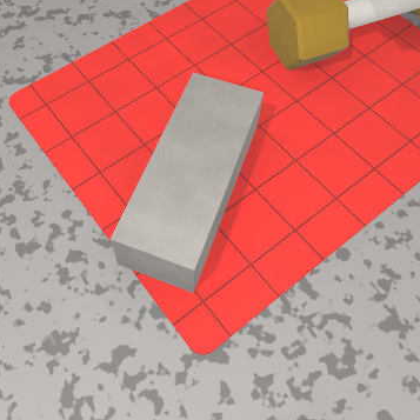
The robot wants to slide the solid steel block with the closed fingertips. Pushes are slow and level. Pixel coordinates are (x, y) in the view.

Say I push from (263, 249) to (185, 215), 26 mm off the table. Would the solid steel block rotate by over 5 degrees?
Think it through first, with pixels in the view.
In the view, it goes mostly left.
The center of mass is at (193, 175).
The push's line passes below the center of mass.
Pushing left, below the center of mass, turns it clockwise.
Answer: Yes.
